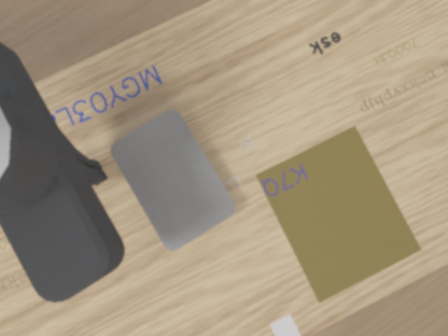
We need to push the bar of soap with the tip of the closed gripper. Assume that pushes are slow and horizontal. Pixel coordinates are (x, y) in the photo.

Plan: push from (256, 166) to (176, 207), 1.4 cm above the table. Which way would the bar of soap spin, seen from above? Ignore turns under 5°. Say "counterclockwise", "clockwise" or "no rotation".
clockwise
